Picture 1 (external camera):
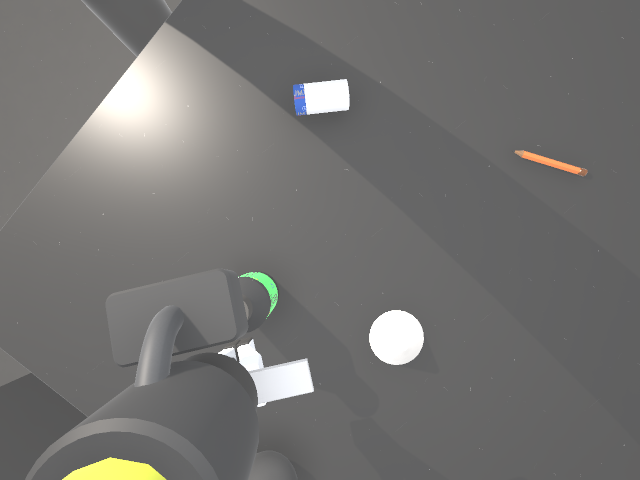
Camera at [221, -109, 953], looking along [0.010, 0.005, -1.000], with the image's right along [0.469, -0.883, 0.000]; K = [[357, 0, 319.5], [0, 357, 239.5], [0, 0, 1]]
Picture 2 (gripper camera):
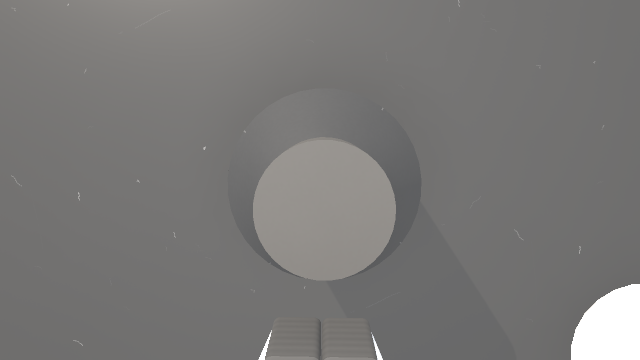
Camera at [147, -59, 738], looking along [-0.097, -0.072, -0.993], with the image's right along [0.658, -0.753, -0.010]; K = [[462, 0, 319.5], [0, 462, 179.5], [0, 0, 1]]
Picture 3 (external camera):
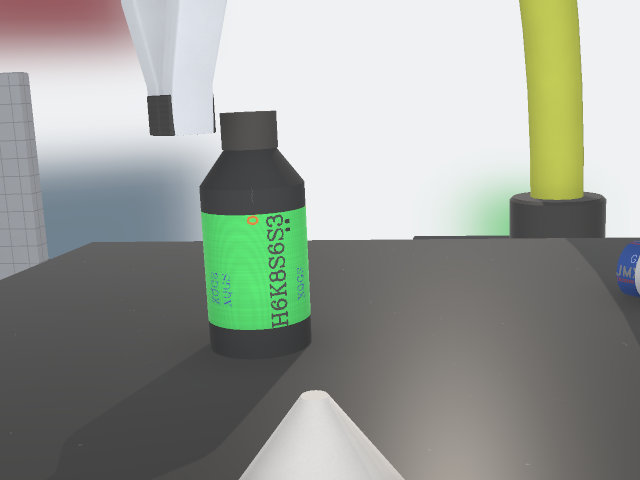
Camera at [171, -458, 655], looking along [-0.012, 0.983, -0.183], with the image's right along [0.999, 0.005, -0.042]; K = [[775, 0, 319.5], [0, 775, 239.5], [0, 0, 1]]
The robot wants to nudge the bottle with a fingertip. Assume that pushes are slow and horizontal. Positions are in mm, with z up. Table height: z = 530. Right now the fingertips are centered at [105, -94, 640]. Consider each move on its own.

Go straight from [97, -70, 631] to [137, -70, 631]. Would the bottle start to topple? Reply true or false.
true

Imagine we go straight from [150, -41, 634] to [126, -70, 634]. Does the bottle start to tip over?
Yes.

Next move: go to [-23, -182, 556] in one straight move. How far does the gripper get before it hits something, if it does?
About 141 mm

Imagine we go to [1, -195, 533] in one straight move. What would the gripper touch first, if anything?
The ball

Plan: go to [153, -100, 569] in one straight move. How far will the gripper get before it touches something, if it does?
About 21 mm
